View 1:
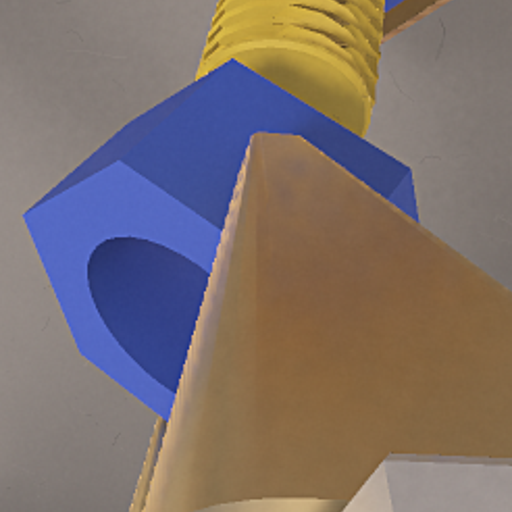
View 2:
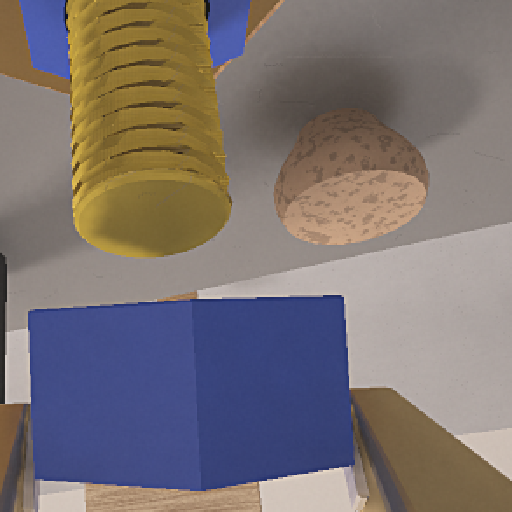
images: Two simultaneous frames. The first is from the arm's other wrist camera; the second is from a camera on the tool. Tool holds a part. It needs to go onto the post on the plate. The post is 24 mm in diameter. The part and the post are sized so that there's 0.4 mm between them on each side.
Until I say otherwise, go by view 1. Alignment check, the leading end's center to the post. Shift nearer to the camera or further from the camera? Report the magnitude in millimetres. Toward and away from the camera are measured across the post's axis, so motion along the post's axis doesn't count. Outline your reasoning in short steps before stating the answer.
View 1: leading end at (274, 217), post at (279, 111)
View 2: leading end at (180, 305), post at (152, 221)
Let g be the gap along the axis, d the offset away from view 1's camera, and s the offset to the right in view 1
s ≈ 1.9 mm
In view 1 it looks 12.7 mm out along the axis: 0.71 g + 0.71 d - 0.01 s = 12.7
In view 2 it looks 2.9 mm across the axis (right is positive): 1.0 d - 0.09 s = 2.9
Solving: g = 14.8 mm, d = 3.1 mm
Answer: 3.1 mm nearer

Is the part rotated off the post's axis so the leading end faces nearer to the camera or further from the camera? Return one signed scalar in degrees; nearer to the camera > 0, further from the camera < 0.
-4

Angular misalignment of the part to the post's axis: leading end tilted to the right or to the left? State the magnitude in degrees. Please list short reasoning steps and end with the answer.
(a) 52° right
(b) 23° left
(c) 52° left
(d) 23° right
Leading end at (274, 217)
20 mm back along its center line: (178, 326)
If it were straight, that would be at (246, 362)
The difference has a component of 73.6 px to the left
At about 9.36 px/mm, that's 73.6 / 9.36 = 7.9 mm
Its tail end leans asin(7.9 / 20) = 23° that way, so its leading end points to the right
Answer: d
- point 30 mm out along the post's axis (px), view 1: (240, 305)
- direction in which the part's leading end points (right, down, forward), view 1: [0.59, -0.55, 0.59]
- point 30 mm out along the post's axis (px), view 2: (167, 420)
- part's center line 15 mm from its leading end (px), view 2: (186, 416)
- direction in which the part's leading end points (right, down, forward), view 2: [-0.05, -1.00, 0.06]
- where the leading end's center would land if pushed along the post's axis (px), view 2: (172, 212)
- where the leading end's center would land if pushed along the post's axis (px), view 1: (290, 131)
